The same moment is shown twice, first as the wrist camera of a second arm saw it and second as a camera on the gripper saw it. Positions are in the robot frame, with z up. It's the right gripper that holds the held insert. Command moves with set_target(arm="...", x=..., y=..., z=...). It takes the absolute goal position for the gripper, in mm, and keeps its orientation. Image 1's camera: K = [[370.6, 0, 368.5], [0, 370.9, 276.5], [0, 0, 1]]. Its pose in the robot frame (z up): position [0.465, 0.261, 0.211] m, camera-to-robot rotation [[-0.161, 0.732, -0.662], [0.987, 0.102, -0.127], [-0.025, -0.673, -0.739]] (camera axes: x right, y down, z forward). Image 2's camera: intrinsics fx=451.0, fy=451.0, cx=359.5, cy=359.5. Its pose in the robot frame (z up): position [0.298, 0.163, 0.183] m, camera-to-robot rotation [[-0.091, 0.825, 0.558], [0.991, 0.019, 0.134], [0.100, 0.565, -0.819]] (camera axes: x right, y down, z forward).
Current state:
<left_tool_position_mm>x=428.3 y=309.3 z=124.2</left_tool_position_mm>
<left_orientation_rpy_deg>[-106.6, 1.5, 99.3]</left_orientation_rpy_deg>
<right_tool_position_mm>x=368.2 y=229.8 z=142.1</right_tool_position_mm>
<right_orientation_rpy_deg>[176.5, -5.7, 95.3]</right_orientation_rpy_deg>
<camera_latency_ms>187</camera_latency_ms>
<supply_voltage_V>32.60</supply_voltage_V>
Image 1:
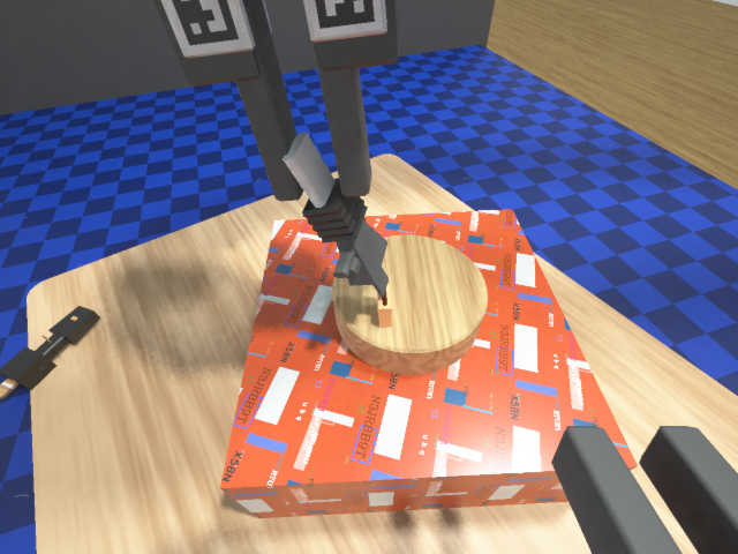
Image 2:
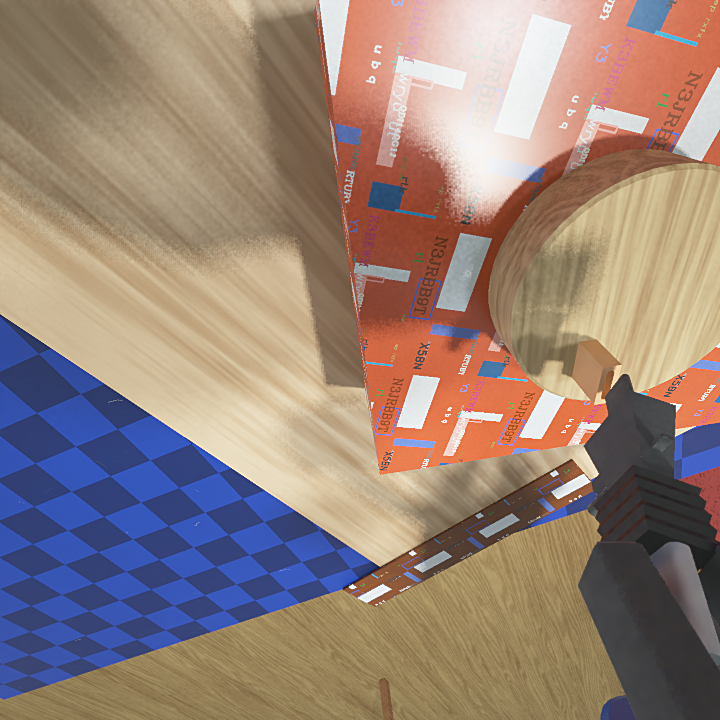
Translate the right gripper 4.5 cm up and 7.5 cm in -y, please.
set_target(arm="right", x=368.2, y=154.8, z=187.1)
